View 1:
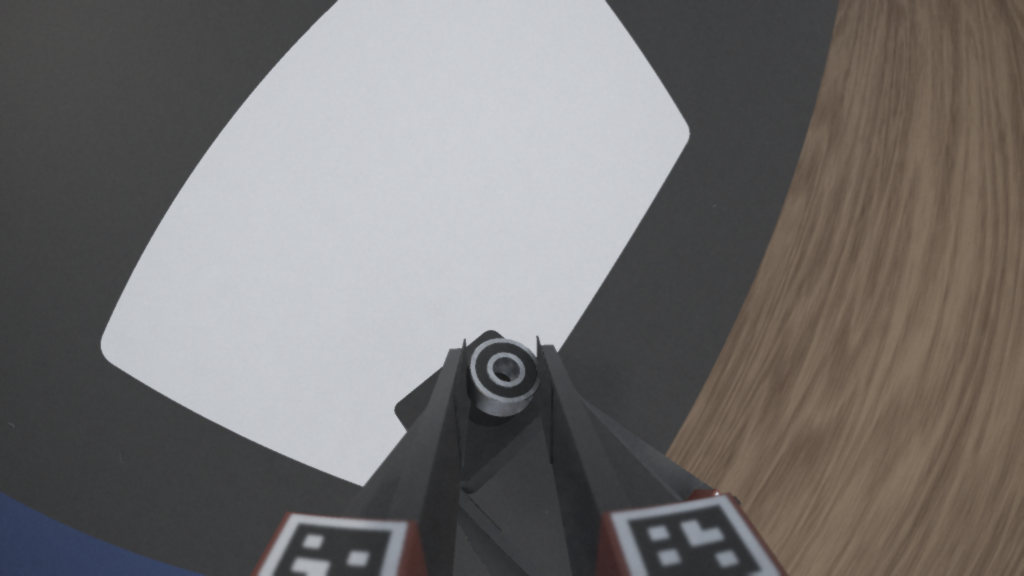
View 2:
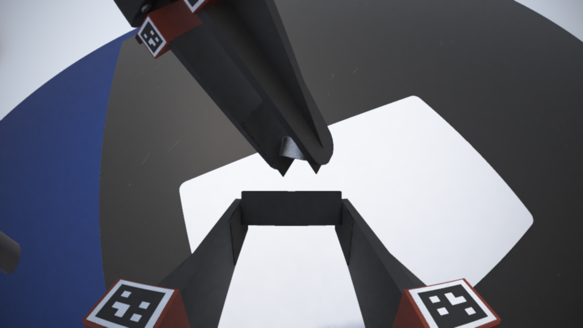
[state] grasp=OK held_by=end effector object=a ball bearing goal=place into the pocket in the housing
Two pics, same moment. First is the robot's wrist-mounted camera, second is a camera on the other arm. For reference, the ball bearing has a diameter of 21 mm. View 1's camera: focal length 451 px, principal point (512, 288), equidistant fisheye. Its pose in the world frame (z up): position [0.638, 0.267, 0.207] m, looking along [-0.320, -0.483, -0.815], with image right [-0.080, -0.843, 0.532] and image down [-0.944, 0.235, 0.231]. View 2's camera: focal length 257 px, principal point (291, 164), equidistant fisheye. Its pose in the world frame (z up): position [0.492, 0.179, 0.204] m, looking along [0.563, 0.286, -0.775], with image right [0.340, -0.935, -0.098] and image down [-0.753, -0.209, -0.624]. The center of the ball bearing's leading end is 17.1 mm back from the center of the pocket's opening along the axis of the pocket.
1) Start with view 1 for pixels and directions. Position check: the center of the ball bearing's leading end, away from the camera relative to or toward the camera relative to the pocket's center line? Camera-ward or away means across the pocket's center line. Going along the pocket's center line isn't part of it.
Toward

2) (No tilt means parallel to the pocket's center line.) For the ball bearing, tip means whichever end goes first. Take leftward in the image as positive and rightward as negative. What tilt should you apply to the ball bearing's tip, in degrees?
-16°

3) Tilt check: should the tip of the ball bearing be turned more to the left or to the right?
right
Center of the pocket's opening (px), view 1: (490, 397)
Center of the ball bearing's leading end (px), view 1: (499, 384)
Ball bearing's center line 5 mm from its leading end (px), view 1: (502, 376)
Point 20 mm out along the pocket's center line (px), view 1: (484, 367)
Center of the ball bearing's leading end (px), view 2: (299, 159)
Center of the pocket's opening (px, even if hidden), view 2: (298, 193)
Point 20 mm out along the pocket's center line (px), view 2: (298, 156)
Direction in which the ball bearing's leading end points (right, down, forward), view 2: [-0.20, 0.98, 0.00]
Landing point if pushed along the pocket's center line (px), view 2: (299, 192)
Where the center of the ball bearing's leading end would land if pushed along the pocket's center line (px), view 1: (502, 407)
